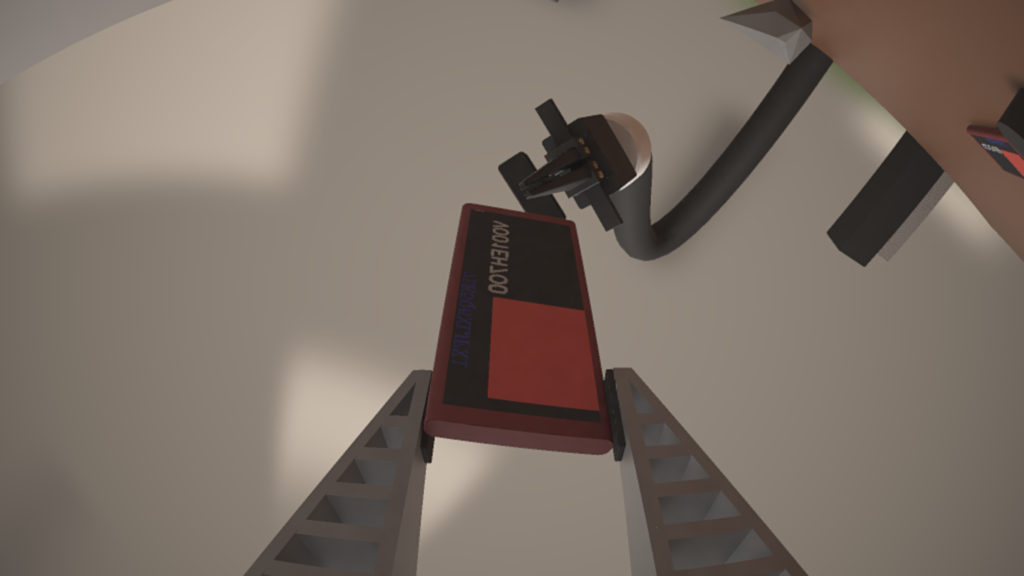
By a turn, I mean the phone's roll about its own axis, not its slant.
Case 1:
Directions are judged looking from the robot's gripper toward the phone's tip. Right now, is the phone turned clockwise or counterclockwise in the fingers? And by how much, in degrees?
clockwise, 12.0°

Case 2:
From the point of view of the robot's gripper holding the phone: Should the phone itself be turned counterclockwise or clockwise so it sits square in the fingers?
counterclockwise

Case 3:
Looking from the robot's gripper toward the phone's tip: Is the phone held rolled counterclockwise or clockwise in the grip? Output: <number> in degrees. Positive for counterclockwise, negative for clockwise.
-12.0

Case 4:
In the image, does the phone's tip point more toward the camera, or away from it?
away
